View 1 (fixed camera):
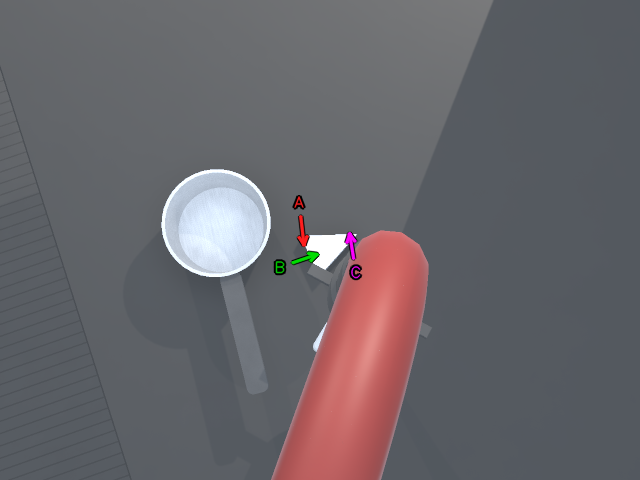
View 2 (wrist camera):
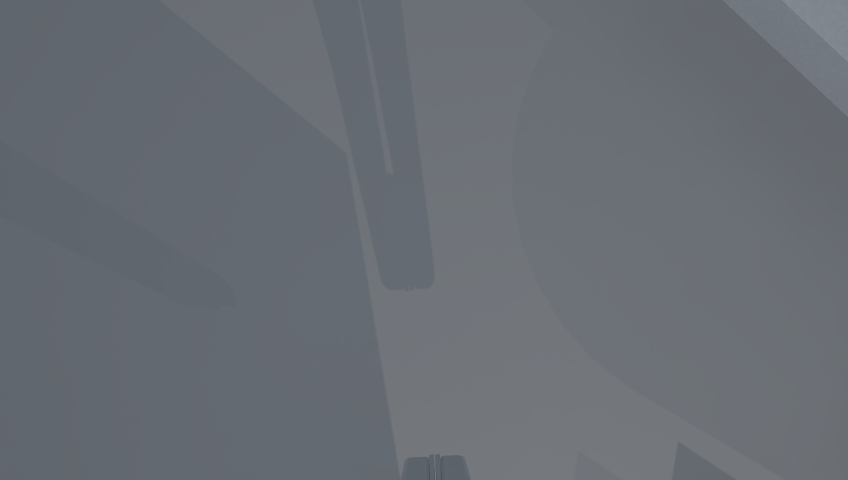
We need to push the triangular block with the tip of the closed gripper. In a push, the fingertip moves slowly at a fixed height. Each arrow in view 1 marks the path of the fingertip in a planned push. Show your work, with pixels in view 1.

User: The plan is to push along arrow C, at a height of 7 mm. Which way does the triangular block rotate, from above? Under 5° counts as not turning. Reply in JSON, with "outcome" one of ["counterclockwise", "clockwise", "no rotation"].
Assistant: Center of mass: (325, 249)
Path: (353, 258) to (349, 233)
Looking along the push, its line passes 28 mm right of the center of mass.
Pushing on the right turns it counterclockwise.
Answer: {"outcome": "counterclockwise"}
